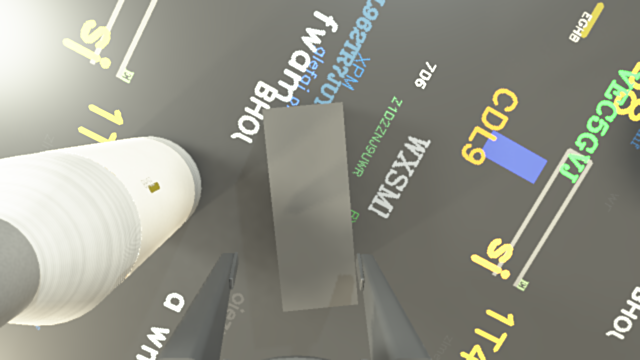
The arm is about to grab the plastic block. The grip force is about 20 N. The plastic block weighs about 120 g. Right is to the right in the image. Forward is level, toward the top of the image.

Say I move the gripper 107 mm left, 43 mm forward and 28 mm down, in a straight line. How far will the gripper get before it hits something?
About 24 mm

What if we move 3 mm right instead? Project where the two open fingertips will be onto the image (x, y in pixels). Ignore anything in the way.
(247, 257) and (364, 258)

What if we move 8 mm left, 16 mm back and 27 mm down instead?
(230, 273) and (332, 274)
